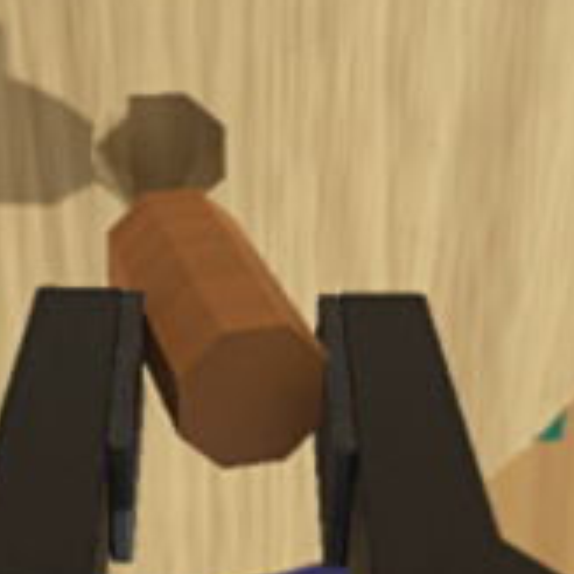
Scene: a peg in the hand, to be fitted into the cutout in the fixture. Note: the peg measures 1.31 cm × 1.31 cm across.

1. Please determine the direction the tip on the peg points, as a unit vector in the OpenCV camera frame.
[-0.23, -0.40, 0.89]

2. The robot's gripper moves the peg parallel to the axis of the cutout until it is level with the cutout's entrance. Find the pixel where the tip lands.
(168, 196)

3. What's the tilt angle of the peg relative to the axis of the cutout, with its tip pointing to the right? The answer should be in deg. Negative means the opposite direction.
-12

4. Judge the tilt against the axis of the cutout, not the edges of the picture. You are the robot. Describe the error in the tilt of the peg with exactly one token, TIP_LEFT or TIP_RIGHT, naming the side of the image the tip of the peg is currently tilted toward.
TIP_LEFT

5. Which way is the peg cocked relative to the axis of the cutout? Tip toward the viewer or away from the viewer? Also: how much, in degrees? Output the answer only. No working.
away, 5°

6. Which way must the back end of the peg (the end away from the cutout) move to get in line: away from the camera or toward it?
Away from the camera

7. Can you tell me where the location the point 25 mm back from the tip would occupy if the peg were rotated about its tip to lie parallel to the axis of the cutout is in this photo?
(180, 403)

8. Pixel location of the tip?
(171, 250)

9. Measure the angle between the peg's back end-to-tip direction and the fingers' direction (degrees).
17°

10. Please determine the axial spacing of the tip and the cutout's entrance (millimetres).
11 mm

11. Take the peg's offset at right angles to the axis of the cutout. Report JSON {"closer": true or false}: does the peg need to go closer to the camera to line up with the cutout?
{"closer": true}

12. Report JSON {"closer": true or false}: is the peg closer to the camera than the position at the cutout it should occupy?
{"closer": false}

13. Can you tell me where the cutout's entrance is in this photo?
(159, 154)

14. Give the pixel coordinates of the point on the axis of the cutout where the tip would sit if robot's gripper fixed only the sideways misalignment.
(162, 207)

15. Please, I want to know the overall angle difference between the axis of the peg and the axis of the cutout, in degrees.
13°
